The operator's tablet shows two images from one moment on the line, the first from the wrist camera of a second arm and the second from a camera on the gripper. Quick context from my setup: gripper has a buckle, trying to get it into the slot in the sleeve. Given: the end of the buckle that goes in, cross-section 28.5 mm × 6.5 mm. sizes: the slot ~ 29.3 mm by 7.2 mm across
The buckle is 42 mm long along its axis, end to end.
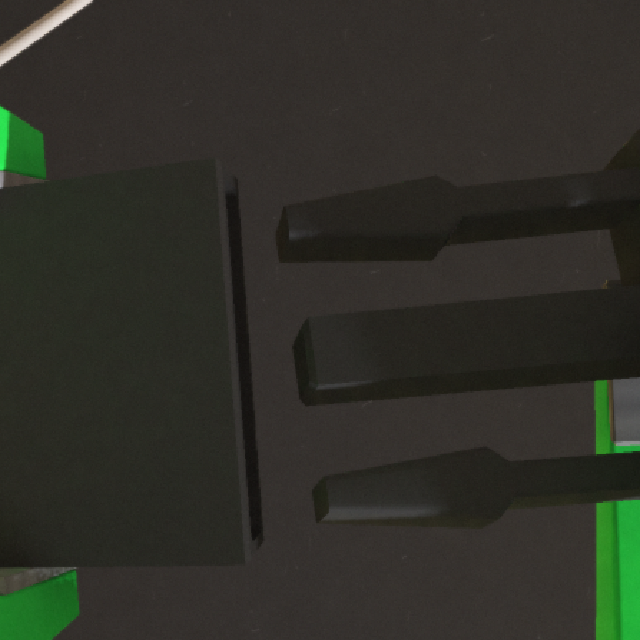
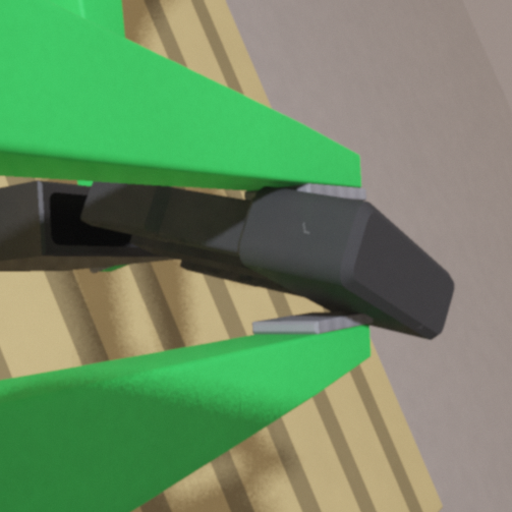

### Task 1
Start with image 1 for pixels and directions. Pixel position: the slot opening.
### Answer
(243,360)
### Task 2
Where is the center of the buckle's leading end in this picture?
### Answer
(300,363)
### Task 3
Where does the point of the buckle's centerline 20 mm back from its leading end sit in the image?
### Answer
(558,339)
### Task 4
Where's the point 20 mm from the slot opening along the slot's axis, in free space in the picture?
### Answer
(513,340)
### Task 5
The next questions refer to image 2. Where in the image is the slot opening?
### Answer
(127,222)
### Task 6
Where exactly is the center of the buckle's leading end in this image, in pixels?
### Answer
(146,226)
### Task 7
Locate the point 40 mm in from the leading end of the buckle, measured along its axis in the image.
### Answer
(395,277)
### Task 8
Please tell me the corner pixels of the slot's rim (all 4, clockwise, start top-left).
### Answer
(48,191), (188,204), (191,248), (51,245)
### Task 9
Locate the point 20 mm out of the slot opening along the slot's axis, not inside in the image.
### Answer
(234,207)
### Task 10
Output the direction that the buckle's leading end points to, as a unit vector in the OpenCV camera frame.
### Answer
[-0.83, -0.19, 0.52]
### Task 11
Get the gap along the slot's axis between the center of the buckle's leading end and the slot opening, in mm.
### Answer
4.4 mm
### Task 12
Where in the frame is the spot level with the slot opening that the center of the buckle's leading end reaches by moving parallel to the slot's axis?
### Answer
(124,229)
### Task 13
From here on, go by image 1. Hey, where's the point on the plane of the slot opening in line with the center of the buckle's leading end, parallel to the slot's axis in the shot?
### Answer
(245,367)
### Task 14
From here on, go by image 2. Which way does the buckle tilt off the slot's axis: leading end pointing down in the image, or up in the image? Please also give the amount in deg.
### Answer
Up, 14.5°
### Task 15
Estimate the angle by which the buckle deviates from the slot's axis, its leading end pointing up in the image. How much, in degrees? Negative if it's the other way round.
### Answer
14.5
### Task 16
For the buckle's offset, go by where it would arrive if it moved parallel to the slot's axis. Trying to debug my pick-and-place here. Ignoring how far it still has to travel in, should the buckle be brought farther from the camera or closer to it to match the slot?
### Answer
Farther
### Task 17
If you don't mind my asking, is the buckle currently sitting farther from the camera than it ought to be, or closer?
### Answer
closer
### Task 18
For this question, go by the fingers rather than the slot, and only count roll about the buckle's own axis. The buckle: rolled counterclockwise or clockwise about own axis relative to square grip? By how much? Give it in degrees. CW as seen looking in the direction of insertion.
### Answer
Clockwise, 18.2°
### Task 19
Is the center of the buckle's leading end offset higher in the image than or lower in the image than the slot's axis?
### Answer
Lower
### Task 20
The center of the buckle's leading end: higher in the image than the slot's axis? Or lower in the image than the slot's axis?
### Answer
Lower
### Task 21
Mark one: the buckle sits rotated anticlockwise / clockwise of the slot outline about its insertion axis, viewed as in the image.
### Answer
clockwise
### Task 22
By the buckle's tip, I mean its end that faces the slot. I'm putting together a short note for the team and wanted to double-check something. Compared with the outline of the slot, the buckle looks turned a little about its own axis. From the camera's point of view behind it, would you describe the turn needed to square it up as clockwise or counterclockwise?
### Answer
Counterclockwise
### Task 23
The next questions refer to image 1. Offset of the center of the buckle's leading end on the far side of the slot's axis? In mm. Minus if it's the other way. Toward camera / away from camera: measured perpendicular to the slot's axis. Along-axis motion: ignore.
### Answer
1.1
